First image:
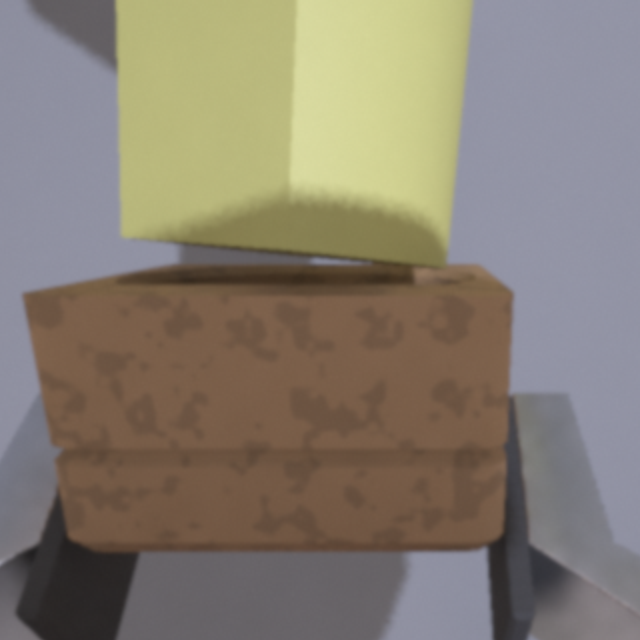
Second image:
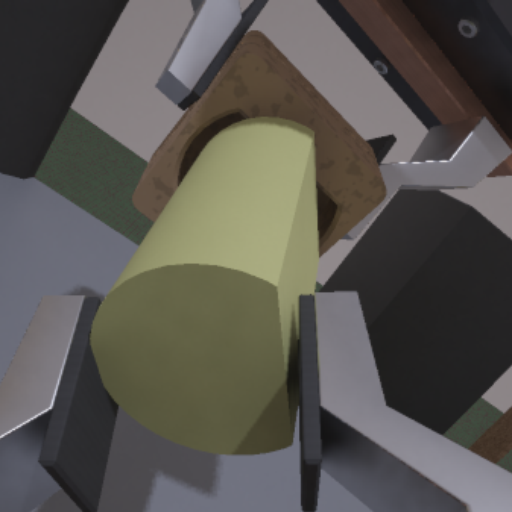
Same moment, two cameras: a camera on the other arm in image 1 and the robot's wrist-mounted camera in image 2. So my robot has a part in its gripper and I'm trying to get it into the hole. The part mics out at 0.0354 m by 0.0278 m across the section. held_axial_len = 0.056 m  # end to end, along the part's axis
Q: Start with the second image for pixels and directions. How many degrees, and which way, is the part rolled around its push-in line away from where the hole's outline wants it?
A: 42° clockwise.

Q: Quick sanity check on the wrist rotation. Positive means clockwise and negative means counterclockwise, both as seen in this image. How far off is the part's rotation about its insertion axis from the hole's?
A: 42°

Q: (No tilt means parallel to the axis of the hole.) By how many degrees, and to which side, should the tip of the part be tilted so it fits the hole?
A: 7° to the left

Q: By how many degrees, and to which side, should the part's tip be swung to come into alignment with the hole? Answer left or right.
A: 7 degrees, left
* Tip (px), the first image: (279, 252)
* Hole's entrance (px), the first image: (302, 275)
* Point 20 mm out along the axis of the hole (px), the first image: (290, 66)
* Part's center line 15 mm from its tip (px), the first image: (285, 95)
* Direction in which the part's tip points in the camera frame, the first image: [-0.09, 0.96, 0.27]
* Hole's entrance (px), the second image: (258, 197)
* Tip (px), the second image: (270, 202)
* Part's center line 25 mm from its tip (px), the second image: (251, 260)
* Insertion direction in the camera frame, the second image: [0.01, -0.66, 0.75]
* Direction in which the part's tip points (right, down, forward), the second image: [0.13, -0.65, 0.75]
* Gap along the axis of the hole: 2.5 mm
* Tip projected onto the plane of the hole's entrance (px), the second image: (270, 197)
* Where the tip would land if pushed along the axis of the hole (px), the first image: (281, 277)

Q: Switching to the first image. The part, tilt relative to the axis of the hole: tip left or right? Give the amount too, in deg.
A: 6° left

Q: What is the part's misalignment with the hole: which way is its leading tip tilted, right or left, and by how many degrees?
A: Left, 6 degrees

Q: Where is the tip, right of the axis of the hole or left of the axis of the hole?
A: Left

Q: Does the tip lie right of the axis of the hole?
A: No
